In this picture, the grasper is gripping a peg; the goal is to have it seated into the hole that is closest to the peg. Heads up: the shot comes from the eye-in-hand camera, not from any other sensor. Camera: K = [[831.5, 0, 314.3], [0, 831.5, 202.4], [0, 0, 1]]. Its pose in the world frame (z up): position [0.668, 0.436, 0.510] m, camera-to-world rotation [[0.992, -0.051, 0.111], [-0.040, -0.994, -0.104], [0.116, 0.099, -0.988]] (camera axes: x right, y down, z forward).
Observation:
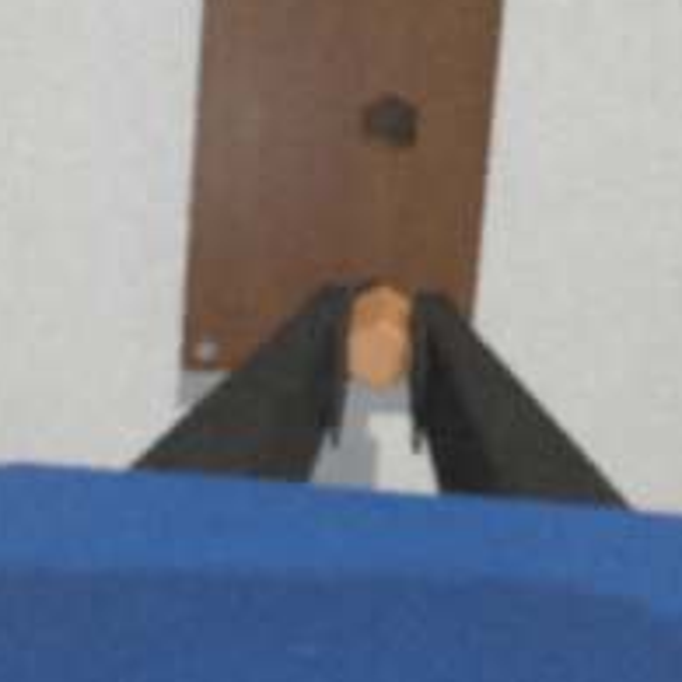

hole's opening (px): (373, 308)
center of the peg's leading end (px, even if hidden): (381, 313)
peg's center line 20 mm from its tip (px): (380, 337)
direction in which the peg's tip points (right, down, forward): [0.09, -0.10, 0.99]
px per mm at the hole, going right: 4.3
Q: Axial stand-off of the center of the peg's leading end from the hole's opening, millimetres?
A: Hard to tell at this size: about 4 to 24 mm. A closer look would help.
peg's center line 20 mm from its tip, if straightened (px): (402, 337)
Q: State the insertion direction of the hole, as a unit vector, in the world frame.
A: [0.00, 0.00, -1.00]
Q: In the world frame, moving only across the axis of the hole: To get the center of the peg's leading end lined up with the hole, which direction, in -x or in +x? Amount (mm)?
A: 0 mm
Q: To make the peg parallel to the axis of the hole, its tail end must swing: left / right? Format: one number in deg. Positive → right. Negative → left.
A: 12
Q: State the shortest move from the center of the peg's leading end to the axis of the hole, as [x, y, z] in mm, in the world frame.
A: [-0.2, -1.1, 0.0]
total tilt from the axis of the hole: 12 degrees
